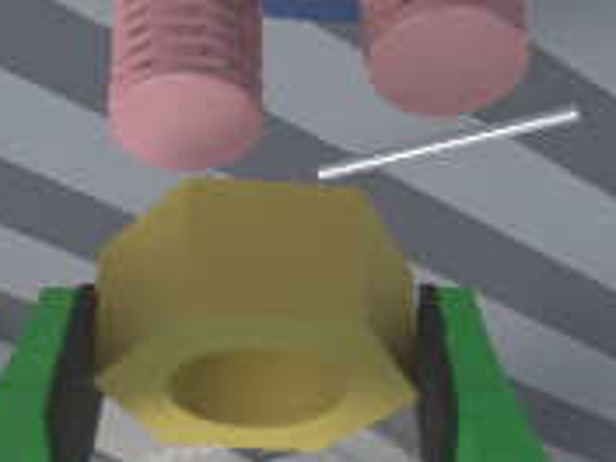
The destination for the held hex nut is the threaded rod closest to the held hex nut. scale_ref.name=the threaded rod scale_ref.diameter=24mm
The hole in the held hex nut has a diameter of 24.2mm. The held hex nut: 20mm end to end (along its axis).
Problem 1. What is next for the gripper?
Move the held hex nut 10.8 mm to the left and 3.0 mm further from the camera. Then push it straight on.
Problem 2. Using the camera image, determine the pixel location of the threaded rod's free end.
(185, 128)
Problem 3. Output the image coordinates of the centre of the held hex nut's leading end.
(258, 259)
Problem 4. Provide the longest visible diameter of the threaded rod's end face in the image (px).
143
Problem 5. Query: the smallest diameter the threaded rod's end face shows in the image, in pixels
91
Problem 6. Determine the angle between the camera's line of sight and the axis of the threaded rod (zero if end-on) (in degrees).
51
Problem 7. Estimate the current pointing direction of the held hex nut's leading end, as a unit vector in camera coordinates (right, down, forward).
[-0.01, -0.88, 0.48]
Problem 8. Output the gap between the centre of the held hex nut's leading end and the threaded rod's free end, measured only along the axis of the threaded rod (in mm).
25.8
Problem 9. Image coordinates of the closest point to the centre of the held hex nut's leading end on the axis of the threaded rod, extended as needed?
(181, 270)
